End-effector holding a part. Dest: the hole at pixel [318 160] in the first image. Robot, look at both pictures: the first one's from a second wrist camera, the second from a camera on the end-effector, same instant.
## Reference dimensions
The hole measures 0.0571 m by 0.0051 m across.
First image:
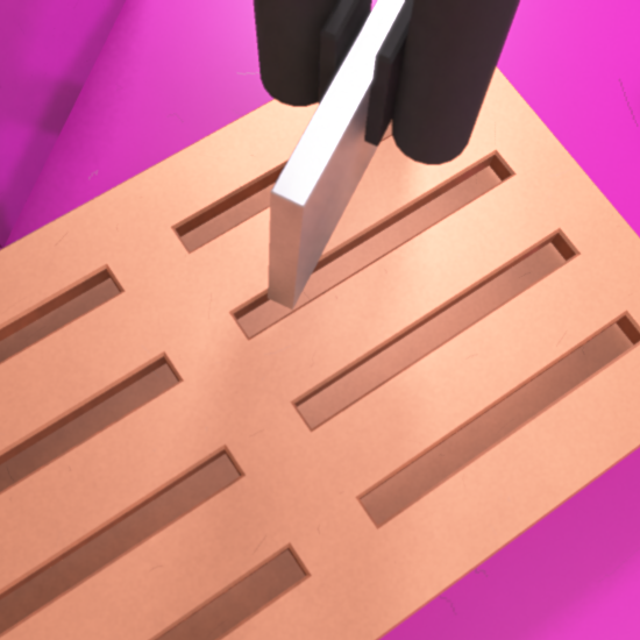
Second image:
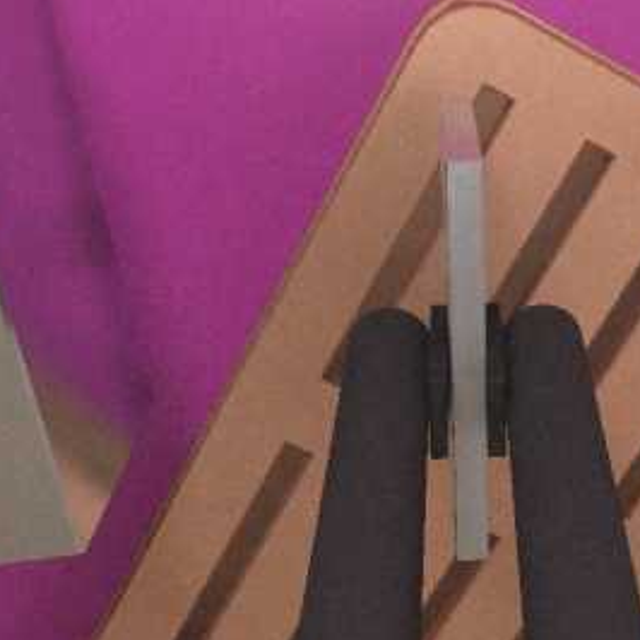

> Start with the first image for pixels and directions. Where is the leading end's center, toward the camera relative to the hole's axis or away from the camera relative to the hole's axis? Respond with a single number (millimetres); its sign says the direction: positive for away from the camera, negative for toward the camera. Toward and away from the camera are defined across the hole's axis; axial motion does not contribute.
-4.0
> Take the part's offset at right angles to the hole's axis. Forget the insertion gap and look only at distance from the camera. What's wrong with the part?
Too close to the camera.
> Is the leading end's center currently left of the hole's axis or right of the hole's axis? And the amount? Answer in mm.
6.3 mm right
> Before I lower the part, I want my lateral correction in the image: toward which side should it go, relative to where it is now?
The left.
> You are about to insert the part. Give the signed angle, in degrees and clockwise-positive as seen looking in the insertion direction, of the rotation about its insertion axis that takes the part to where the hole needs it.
+30.0°
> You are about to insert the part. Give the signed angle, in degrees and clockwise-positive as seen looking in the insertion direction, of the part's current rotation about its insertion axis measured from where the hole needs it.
-30.0°
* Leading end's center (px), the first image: [353, 166]
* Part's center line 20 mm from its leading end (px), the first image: [366, 100]
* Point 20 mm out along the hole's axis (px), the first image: [325, 98]
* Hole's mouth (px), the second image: [413, 246]
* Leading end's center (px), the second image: [458, 272]
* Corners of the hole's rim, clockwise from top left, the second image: [484, 86], [513, 102], [347, 393], [320, 380]
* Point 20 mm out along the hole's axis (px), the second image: [412, 291]
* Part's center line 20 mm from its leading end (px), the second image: [463, 321]
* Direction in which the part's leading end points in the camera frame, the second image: [-0.06, -0.36, 0.93]
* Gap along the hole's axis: 7.1 mm
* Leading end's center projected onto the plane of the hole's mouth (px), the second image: [457, 257]
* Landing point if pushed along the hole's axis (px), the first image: [349, 185]
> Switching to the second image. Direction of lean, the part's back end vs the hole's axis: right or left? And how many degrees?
0.0 degrees
